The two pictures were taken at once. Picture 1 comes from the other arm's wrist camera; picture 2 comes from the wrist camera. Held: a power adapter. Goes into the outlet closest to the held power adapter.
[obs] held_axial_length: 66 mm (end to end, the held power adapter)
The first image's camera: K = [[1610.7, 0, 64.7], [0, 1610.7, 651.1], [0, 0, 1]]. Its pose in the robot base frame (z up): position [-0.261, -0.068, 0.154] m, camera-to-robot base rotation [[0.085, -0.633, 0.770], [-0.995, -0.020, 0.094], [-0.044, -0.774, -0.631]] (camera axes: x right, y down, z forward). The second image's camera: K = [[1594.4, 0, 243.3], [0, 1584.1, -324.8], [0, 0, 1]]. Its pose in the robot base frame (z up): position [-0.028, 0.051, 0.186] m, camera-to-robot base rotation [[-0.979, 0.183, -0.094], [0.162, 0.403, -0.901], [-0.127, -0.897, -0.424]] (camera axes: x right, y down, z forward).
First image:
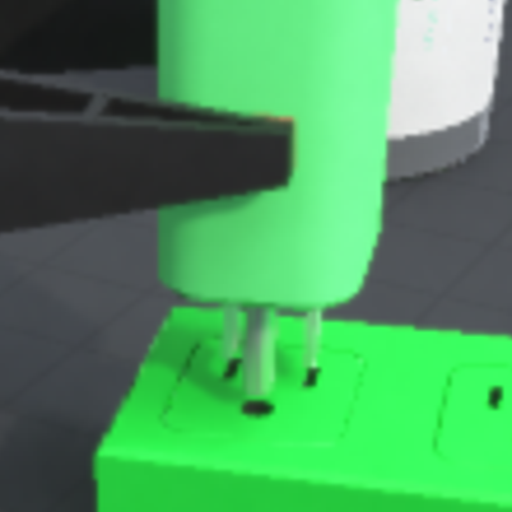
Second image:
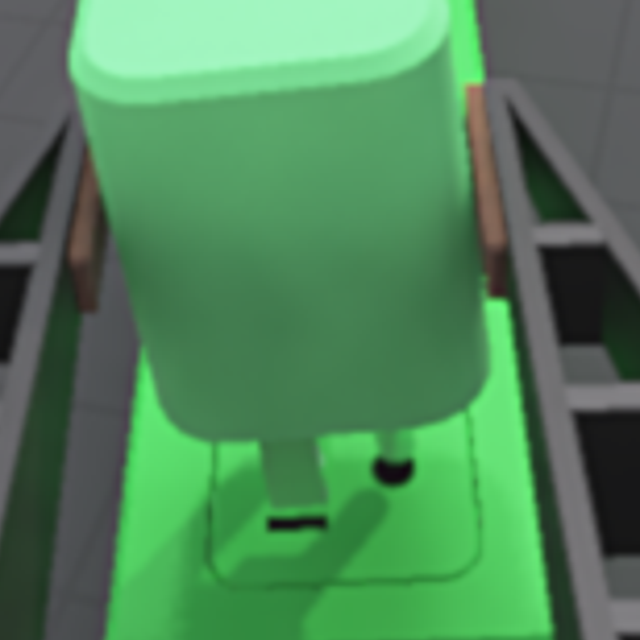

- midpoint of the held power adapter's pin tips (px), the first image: [264, 372]
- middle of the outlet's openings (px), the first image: [265, 389]
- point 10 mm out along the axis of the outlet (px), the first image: [267, 331]
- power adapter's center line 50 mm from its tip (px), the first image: [280, 39]
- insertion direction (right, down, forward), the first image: [0.04, 0.77, 0.63]
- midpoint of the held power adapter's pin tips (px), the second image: [345, 450]
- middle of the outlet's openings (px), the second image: [342, 470]
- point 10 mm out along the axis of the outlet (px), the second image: [332, 409]
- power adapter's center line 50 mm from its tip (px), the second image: [280, 107]
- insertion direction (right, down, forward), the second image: [0.13, 0.90, 0.42]
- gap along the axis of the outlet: 3 mm
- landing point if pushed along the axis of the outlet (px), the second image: [348, 471]
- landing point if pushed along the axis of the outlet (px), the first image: [263, 392]

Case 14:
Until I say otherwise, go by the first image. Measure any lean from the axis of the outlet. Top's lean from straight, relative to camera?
2° away from the camera.

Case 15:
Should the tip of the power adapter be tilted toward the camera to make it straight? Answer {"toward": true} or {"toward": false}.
{"toward": false}

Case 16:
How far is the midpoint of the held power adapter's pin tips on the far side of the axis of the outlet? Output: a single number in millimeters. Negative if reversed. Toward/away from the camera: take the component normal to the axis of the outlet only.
-1

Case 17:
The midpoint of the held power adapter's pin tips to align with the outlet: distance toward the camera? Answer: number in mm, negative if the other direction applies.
-1

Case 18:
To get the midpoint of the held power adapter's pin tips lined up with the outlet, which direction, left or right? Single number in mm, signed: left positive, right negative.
0

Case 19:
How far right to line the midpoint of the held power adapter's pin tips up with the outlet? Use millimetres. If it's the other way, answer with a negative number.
0

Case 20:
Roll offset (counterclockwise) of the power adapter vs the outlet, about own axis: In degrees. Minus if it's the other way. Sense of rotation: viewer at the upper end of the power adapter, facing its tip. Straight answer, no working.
1

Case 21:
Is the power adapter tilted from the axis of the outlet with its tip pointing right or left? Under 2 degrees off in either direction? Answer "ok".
ok

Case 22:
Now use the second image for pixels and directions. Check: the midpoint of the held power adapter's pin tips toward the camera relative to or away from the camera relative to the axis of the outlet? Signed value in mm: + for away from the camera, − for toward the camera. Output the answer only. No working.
0
